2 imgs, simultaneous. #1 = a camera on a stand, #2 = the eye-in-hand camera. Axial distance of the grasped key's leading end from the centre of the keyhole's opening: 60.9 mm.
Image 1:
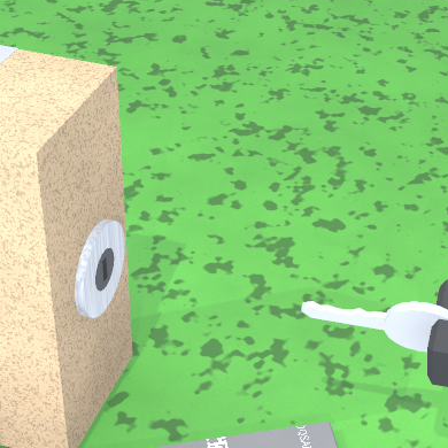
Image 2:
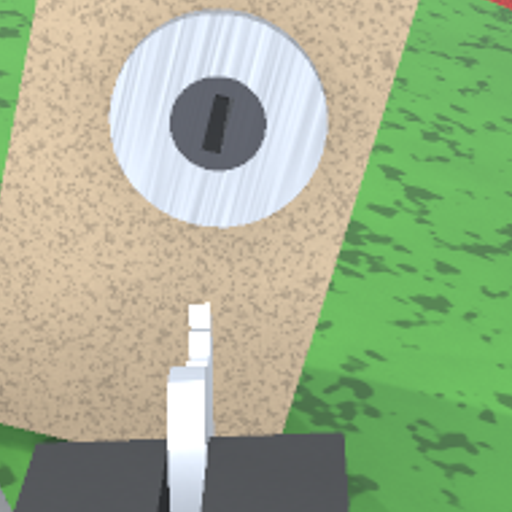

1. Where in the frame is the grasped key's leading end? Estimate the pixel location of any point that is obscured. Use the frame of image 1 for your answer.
(302,307)
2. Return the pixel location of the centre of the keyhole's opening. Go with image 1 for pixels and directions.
(104,269)
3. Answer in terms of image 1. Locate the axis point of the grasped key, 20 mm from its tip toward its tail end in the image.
(368,318)
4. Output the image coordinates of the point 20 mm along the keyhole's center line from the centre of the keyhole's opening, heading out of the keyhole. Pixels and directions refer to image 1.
(168,282)
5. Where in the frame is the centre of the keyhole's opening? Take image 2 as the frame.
(217,124)
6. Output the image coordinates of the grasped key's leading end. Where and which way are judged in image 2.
(201,317)
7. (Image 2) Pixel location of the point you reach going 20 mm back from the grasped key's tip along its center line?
(199,410)
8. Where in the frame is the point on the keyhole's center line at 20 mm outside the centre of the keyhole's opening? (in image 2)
(209,174)
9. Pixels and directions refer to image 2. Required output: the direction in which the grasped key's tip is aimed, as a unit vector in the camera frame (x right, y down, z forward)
[0.01, -0.52, 0.85]
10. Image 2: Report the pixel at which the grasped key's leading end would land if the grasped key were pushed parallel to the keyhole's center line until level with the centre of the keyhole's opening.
(230,130)
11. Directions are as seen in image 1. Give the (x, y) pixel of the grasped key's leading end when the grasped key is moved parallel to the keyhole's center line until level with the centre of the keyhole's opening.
(107,266)
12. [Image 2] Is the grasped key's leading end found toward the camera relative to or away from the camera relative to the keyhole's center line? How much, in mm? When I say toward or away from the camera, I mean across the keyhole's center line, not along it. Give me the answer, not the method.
Away, 1 mm
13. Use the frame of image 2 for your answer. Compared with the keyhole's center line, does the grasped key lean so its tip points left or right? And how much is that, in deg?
Left, 3°
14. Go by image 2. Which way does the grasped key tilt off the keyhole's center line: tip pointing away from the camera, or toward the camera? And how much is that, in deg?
0°
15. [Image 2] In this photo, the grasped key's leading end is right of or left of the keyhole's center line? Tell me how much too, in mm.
Right, 2 mm
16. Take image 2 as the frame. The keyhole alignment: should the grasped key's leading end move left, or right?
Left
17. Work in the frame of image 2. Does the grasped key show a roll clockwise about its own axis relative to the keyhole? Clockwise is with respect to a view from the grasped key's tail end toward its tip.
No
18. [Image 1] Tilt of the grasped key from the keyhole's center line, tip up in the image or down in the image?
Down
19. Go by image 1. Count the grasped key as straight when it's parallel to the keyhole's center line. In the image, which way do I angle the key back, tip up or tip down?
Tip up
